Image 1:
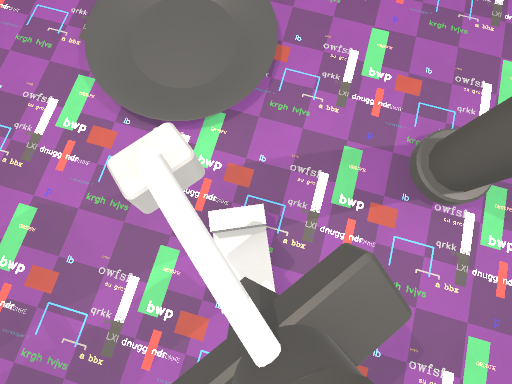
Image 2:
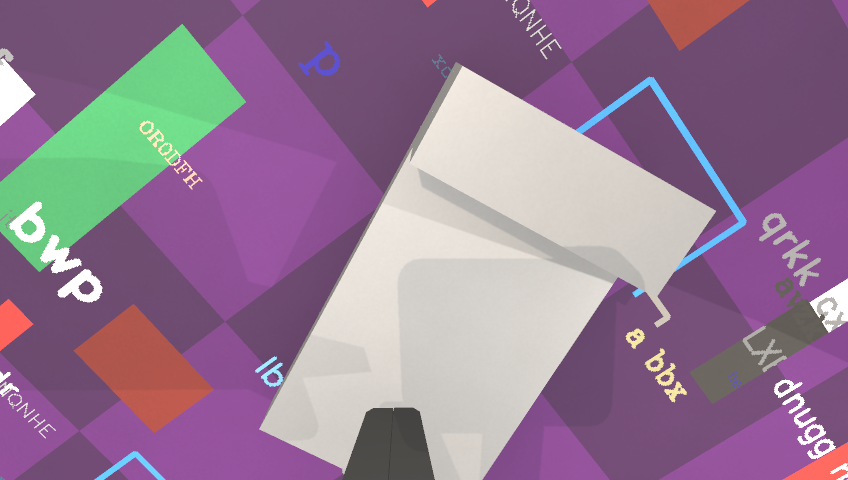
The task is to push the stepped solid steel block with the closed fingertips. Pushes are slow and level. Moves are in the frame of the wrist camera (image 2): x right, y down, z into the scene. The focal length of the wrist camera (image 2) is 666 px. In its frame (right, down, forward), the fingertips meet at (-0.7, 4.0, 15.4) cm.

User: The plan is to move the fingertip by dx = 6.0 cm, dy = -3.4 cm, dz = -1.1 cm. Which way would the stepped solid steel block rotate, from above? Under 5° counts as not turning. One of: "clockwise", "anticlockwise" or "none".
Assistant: anticlockwise

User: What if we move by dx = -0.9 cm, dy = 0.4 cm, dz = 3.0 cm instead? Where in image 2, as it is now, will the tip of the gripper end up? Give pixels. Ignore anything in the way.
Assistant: (365, 402)

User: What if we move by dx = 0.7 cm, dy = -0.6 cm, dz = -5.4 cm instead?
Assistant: (421, 469)
